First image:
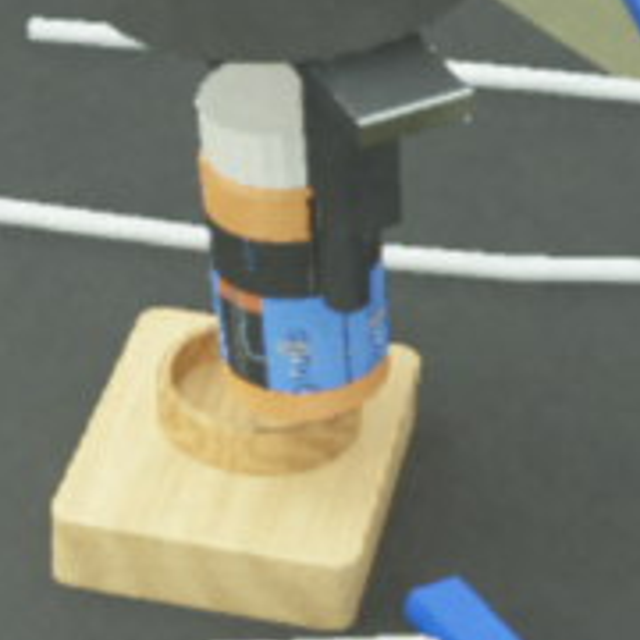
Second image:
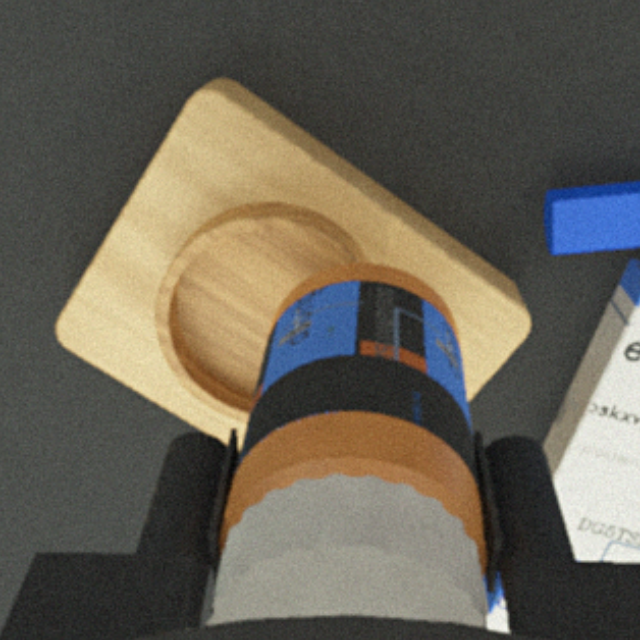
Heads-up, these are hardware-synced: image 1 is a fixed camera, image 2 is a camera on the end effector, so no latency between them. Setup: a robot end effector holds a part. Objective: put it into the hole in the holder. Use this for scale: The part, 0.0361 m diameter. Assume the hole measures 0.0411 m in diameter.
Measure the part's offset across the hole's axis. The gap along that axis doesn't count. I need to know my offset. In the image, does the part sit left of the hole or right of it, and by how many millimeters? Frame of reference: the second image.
Right of it, 19.2 mm
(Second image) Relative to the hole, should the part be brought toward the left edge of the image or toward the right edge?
It should be brought toward the left edge.
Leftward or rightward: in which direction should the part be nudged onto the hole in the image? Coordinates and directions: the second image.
Leftward
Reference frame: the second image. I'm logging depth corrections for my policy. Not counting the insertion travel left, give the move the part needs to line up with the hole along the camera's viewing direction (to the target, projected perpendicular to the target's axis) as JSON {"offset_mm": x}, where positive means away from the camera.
{"offset_mm": 4.9}
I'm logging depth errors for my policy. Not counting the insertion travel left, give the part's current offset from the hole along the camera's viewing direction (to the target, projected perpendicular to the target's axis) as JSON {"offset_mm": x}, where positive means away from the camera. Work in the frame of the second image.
{"offset_mm": -4.9}
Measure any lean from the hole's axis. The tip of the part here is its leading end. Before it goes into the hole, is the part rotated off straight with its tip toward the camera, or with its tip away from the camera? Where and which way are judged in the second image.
It's rotated with its tip toward the camera.
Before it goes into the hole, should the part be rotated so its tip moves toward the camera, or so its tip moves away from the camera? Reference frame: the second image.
It should be rotated so its tip moves away from the camera.
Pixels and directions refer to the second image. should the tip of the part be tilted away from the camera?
yes
